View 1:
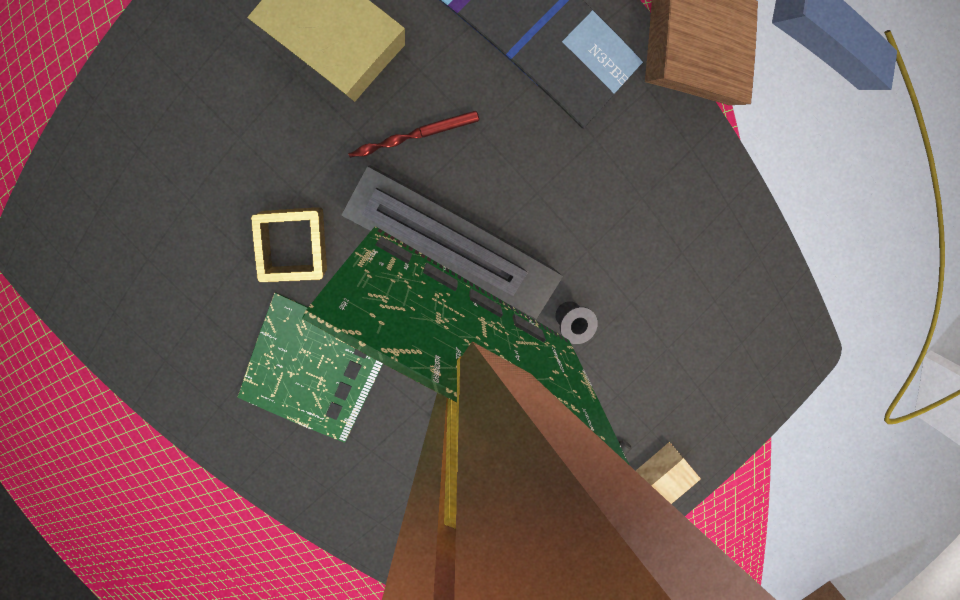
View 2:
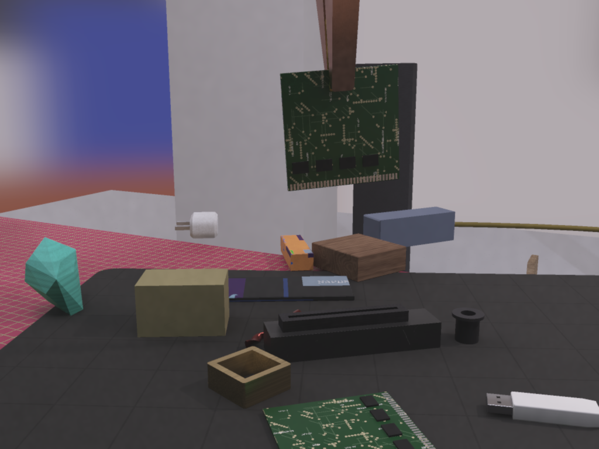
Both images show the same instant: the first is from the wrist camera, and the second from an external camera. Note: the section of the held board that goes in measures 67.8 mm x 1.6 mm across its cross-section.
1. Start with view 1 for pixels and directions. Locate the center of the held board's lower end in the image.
[475, 287]

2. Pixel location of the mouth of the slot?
[446, 244]

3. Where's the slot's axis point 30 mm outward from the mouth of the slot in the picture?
[453, 259]

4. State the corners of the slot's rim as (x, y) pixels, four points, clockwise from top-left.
[379, 203], [513, 276], [510, 282], [376, 210]

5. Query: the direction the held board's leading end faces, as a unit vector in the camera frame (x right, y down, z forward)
[-0.03, -0.34, 0.94]

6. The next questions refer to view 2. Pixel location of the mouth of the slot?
[344, 312]

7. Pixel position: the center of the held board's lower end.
[344, 184]

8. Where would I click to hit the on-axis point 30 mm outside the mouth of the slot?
[344, 265]

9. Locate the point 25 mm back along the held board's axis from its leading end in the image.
[342, 143]

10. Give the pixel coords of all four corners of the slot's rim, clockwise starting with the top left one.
[287, 315], [396, 306], [398, 308], [288, 318]

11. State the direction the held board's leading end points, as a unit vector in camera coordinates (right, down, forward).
[0.06, 0.95, 0.31]

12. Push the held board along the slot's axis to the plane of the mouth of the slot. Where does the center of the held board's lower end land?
[342, 310]

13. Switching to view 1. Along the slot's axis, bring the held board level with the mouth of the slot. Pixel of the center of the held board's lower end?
[450, 237]

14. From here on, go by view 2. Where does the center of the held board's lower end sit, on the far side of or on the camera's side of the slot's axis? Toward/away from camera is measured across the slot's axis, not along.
Far side

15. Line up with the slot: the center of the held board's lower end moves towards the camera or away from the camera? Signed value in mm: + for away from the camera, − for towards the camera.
-3.4

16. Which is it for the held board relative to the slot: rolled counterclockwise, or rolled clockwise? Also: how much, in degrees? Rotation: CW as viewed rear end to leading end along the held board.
1° clockwise

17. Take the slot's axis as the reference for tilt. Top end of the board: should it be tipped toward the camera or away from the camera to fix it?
away

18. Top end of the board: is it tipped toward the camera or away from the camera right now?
toward

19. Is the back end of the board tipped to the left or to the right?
left
